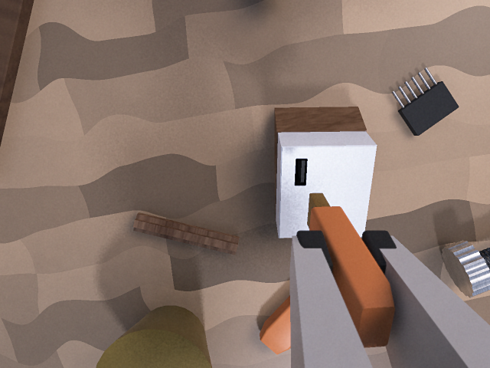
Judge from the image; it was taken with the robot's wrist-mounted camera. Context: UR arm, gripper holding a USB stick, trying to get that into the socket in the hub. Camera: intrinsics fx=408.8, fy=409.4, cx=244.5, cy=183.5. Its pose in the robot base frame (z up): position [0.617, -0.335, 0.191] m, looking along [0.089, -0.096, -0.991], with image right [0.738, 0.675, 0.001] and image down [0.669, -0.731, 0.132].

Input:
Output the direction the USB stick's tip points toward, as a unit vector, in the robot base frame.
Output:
[-0.27, 0.16, -0.95]

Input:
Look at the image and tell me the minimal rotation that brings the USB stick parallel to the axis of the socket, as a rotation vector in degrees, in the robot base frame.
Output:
[4, -3, -2]

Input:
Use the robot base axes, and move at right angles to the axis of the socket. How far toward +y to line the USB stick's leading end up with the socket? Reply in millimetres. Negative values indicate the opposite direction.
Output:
-1

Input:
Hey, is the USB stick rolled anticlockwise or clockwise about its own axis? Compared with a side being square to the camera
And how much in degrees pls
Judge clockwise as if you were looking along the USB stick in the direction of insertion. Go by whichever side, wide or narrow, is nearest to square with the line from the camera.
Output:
28° clockwise

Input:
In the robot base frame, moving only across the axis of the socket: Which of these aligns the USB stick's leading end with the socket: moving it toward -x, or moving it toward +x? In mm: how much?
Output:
0 mm

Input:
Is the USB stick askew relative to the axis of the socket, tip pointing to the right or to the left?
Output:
left

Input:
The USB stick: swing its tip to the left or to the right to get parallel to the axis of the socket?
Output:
right

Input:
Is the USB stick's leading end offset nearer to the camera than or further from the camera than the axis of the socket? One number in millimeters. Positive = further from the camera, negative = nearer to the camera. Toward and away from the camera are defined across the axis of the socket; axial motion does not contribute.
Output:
-1
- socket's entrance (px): [300, 172]
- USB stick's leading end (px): [314, 208]
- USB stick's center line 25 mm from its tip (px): [336, 251]
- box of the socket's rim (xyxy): [294, 158, 307, 186]
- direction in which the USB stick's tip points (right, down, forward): [-0.09, -0.43, 0.90]
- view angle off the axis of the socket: 26°
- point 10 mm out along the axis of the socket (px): [304, 183]
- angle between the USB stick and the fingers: 5°
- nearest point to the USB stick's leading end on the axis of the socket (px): [312, 211]
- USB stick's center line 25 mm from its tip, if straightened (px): [328, 253]
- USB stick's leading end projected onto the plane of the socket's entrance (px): [302, 169]
